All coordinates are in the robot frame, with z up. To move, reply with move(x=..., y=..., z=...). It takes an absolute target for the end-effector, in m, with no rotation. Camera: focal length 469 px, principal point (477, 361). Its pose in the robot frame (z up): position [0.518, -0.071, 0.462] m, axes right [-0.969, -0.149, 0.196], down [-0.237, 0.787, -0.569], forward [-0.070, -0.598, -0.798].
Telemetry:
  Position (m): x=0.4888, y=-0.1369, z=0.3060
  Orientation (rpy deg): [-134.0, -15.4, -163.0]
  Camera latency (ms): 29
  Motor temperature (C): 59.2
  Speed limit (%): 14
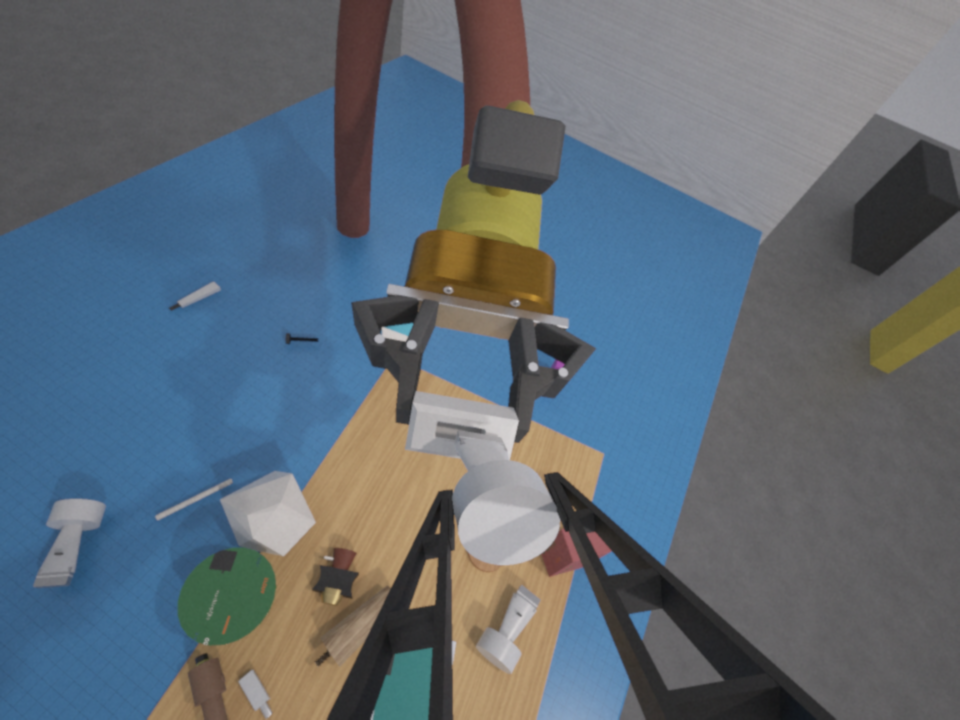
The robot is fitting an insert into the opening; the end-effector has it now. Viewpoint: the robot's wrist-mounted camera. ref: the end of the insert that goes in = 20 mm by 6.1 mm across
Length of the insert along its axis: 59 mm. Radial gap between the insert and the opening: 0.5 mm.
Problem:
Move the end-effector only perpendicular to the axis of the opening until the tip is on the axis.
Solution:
move(x=0.4968, y=-0.1365, z=0.3059)
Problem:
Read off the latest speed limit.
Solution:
14%
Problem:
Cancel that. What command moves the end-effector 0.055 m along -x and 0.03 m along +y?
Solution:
move(x=0.4338, y=-0.1069, z=0.3060)
